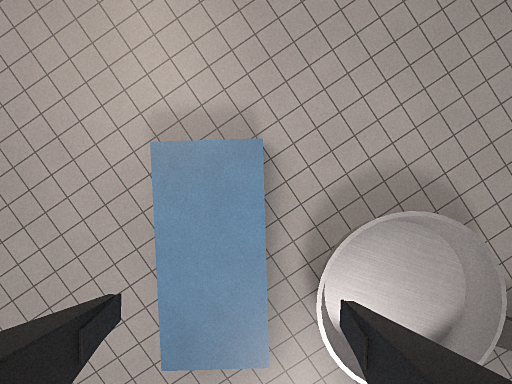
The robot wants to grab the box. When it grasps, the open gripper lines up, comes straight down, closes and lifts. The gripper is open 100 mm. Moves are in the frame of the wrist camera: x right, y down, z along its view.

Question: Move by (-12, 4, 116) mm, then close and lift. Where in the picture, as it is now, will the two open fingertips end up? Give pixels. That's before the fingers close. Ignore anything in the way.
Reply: (163, 262) and (289, 266)

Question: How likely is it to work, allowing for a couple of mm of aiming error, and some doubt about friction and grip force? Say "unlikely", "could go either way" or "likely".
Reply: unlikely

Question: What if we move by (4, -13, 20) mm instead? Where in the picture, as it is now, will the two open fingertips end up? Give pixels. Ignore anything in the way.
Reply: (143, 269) and (337, 274)

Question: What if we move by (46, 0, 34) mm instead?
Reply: (227, 286) and (407, 291)

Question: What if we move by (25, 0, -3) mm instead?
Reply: (175, 309) and (398, 315)

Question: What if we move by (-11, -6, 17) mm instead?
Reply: (112, 283) and (310, 288)
